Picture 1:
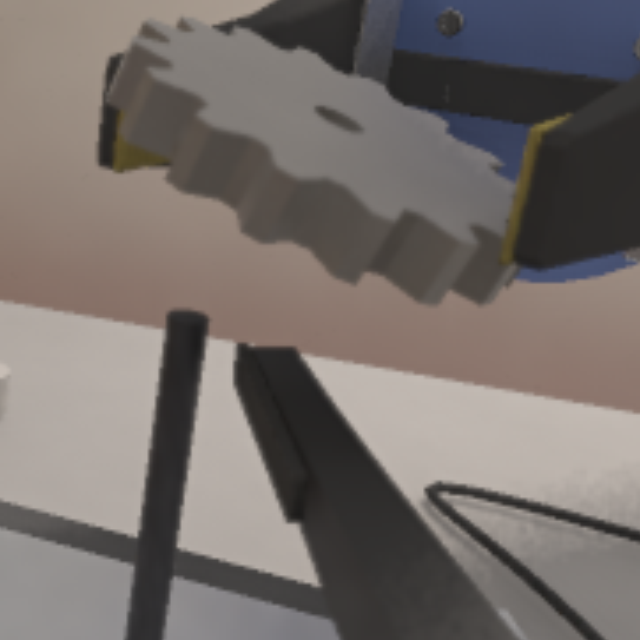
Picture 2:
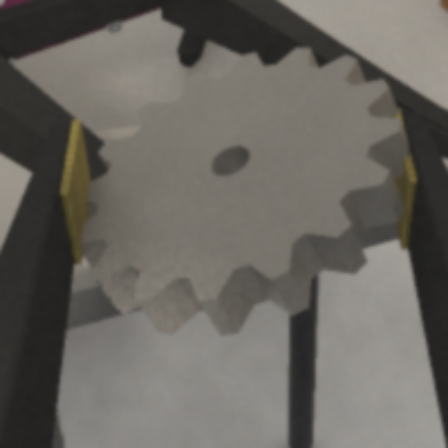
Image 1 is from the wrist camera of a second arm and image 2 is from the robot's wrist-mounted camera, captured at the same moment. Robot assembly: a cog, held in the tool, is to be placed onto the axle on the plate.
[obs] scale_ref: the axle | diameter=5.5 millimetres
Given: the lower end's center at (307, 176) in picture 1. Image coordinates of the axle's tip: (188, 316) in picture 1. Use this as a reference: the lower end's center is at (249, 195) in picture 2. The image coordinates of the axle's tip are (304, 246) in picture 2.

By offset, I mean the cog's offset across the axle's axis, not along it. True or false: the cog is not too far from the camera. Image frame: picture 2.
True

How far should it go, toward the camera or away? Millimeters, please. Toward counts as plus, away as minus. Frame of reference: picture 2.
-7.9 mm

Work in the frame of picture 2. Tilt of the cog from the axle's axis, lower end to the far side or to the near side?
Far side

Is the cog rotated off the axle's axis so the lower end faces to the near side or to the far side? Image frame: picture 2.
Far side

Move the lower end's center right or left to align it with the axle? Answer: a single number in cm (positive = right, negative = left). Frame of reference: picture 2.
+0.92

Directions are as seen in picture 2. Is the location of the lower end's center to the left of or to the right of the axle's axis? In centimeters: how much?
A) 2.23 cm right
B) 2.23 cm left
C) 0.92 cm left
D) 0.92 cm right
C

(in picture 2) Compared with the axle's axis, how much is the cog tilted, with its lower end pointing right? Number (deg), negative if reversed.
+20
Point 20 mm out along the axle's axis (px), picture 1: (209, 163)
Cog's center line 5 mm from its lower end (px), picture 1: (327, 140)
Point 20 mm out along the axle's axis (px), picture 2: (306, 159)
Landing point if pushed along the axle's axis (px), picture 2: (251, 279)
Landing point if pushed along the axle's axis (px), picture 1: (282, 323)

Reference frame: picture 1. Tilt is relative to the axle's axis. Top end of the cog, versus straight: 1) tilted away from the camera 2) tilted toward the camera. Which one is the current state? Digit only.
2

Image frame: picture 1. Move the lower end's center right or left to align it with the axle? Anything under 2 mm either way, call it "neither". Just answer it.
Left
